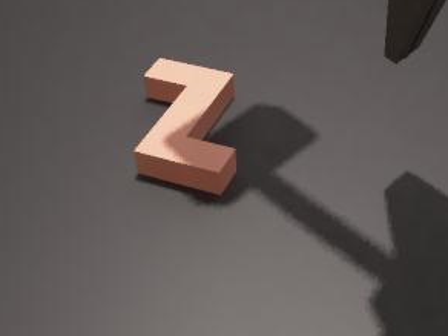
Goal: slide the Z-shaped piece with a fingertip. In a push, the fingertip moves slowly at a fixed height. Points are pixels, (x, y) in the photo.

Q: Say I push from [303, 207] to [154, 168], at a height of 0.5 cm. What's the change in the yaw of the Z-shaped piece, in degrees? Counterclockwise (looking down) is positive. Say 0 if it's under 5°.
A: -28
